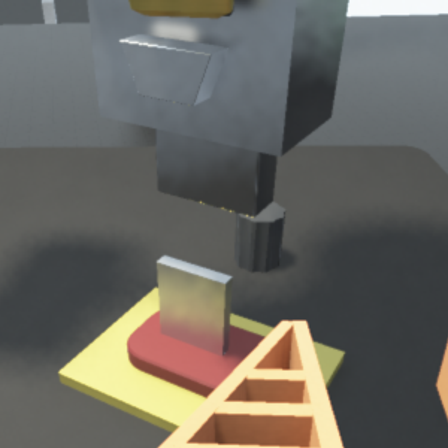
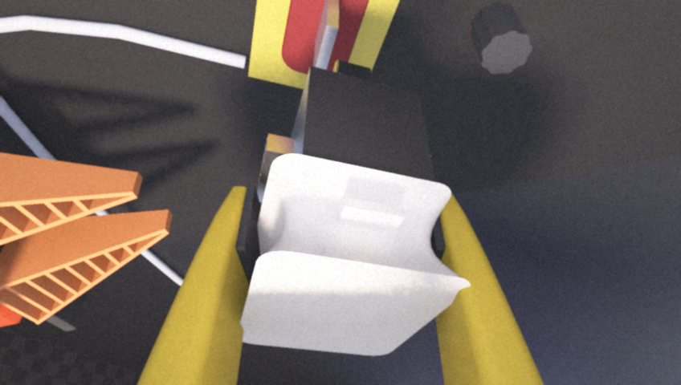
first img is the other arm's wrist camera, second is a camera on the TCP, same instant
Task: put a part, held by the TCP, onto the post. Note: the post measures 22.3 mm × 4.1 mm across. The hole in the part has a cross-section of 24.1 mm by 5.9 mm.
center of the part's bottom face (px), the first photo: [214, 196]
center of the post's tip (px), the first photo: [193, 269]
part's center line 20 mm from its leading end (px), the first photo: [216, 118]
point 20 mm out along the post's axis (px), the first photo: [193, 202]
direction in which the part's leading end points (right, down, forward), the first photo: [-0.01, 0.75, 0.66]
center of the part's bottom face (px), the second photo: [340, 100]
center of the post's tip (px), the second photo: [324, 55]
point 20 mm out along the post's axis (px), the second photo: [322, 90]
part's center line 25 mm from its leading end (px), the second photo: [340, 155]
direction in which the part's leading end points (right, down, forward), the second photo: [0.01, -0.78, 0.62]
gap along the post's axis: 20 mm
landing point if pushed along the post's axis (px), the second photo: [341, 65]
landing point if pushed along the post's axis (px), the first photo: [213, 260]

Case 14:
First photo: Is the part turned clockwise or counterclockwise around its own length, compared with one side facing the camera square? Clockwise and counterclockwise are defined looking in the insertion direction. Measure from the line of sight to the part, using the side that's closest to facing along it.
clockwise

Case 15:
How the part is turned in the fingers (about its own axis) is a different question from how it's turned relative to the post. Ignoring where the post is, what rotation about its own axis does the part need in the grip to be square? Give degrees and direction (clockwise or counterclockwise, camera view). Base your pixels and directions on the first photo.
16° counterclockwise

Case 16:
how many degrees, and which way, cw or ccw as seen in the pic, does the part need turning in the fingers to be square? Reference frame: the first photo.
16° ccw

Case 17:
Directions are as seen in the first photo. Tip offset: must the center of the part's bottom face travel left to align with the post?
yes

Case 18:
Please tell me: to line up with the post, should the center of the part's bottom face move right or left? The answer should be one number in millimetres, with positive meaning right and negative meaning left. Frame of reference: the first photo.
-6

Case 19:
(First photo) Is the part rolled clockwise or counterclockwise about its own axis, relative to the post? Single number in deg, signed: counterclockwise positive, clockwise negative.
-1

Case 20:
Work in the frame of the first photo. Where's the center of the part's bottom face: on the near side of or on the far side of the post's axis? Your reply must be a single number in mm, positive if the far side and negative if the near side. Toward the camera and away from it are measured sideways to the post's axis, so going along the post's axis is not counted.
5

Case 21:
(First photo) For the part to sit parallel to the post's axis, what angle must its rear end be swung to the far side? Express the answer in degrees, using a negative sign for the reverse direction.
0
